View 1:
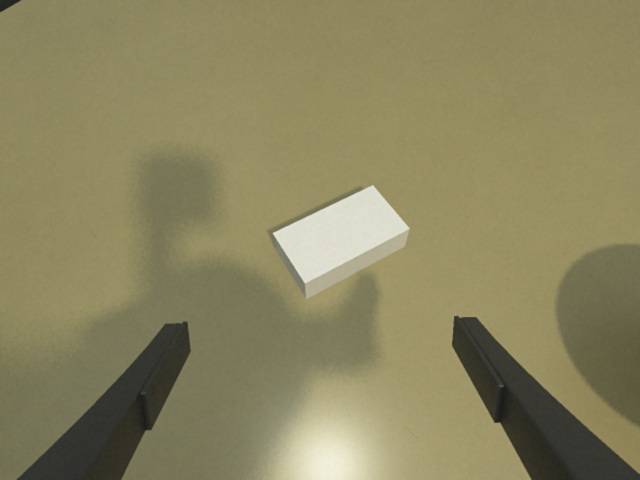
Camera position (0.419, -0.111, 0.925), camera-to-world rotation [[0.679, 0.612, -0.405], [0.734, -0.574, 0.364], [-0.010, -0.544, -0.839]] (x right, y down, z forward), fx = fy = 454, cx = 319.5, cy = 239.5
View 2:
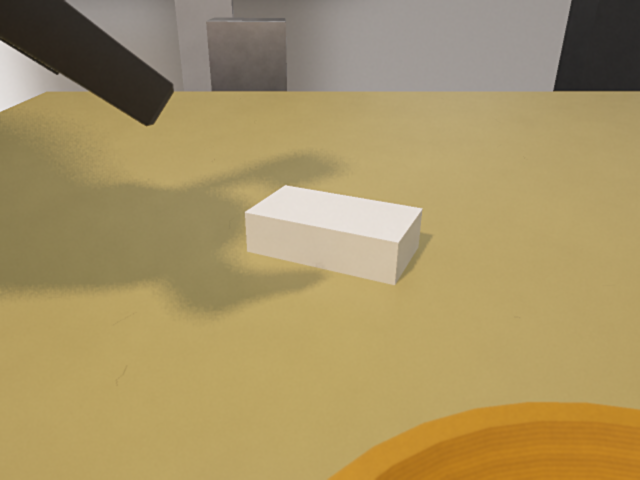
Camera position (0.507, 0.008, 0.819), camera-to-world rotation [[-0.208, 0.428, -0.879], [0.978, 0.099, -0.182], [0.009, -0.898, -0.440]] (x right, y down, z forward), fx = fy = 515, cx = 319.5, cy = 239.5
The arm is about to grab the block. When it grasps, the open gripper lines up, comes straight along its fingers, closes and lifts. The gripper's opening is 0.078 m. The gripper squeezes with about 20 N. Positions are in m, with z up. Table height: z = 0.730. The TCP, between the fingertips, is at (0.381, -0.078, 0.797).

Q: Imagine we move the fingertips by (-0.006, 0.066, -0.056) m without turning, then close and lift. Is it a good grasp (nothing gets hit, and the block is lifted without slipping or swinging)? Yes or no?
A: No
